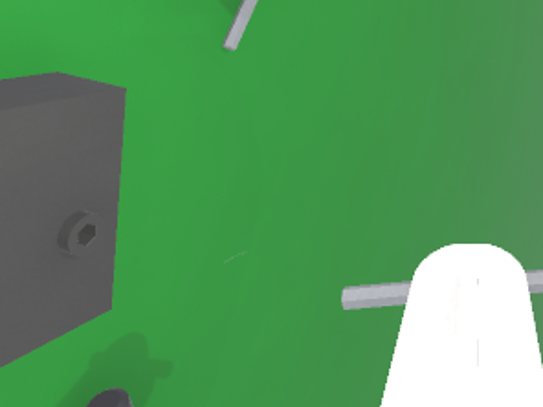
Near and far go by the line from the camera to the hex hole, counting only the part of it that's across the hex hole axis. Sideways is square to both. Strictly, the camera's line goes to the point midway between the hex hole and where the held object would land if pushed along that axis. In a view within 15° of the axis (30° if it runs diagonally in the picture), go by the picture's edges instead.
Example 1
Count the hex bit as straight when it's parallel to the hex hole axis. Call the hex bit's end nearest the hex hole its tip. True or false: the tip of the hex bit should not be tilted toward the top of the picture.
False
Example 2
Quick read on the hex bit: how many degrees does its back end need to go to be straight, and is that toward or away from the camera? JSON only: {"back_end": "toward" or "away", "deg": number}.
{"back_end": "toward", "deg": 9}
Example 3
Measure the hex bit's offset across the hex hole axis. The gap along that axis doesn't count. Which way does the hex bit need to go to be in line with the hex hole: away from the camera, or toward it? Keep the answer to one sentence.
It needs to go toward the camera.
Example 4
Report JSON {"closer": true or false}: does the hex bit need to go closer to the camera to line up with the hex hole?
{"closer": true}
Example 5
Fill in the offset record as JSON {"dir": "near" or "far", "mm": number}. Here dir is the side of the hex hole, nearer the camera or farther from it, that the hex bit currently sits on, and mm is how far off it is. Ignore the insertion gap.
{"dir": "far", "mm": 5.3}
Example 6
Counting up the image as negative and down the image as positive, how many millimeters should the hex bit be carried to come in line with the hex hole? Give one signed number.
+3.6 mm
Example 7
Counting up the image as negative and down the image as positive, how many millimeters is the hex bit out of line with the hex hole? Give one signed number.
-3.6 mm
